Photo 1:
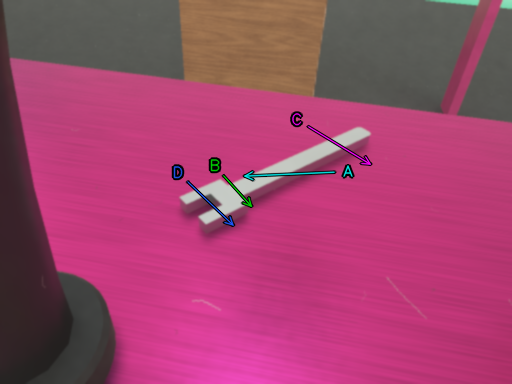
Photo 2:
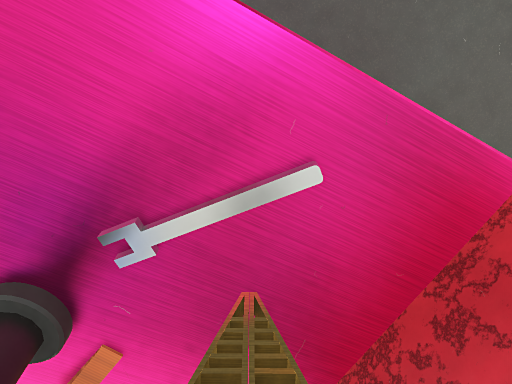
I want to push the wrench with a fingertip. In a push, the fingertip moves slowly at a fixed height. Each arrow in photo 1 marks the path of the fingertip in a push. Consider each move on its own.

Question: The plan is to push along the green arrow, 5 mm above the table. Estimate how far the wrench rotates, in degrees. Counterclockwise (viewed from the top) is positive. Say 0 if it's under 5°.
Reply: 16

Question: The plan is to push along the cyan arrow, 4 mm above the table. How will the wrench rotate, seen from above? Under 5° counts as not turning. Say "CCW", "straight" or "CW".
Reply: straight
